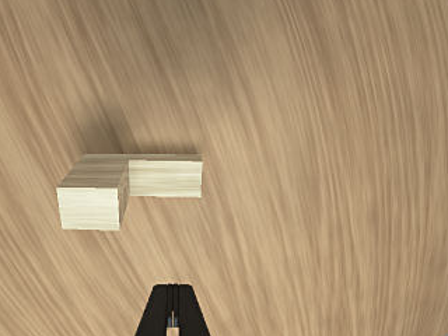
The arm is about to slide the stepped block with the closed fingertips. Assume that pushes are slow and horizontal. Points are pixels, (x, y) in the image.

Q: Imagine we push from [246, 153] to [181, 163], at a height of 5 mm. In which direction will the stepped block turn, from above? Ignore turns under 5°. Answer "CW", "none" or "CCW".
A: none
